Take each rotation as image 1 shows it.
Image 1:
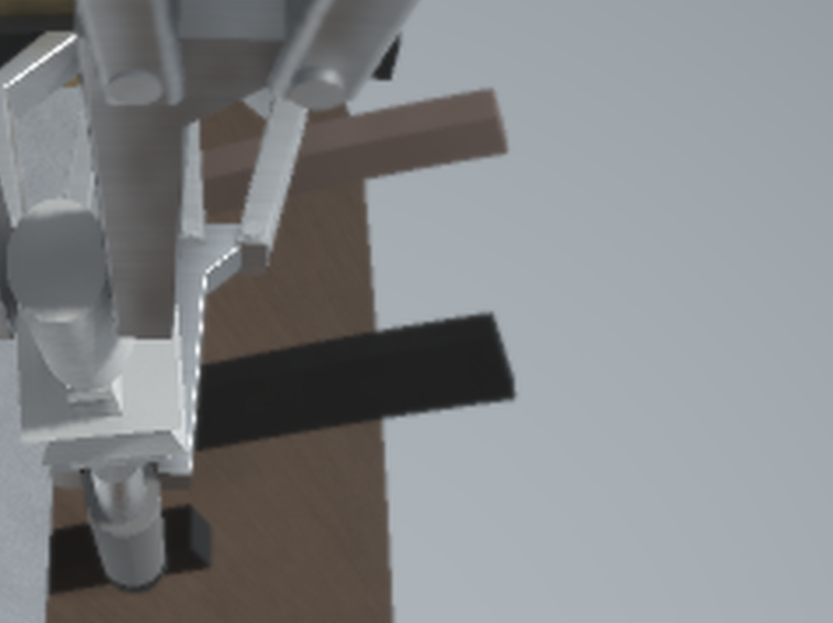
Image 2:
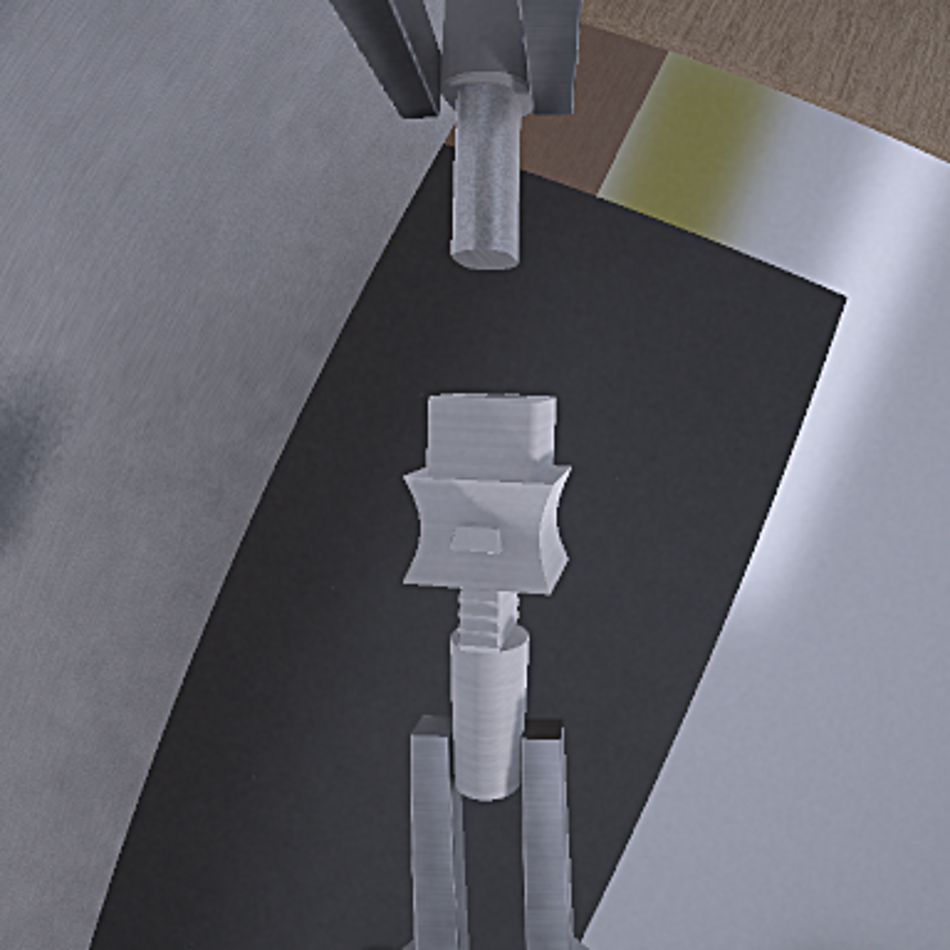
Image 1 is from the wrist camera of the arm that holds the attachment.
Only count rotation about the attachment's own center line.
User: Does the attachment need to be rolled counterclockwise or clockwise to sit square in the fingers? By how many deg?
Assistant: clockwise, 5°

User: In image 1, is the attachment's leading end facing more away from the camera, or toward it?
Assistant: away

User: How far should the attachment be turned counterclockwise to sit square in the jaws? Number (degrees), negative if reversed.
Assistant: -5
